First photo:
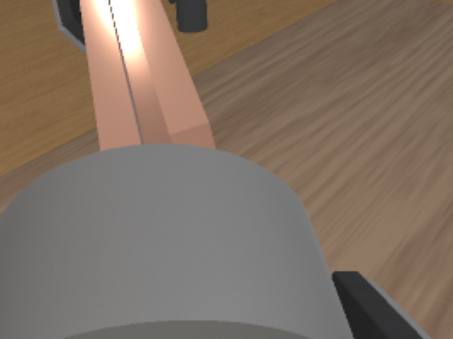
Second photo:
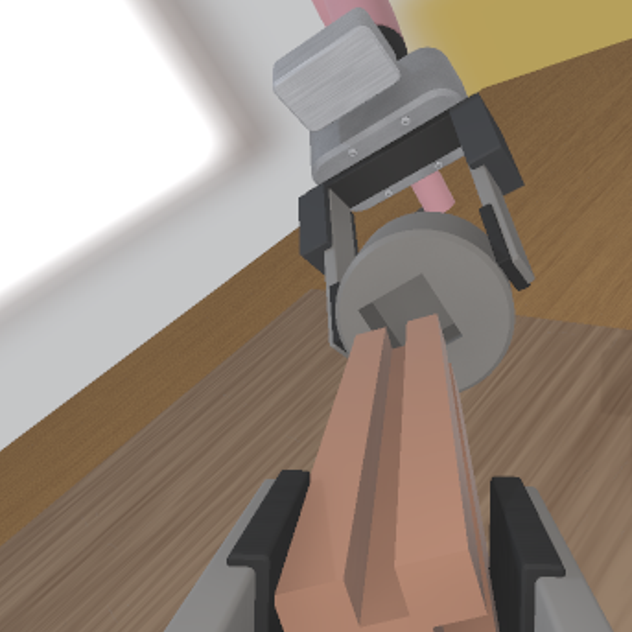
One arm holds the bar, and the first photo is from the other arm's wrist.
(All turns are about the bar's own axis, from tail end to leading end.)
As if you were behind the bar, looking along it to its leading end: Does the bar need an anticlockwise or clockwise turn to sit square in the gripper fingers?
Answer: clockwise
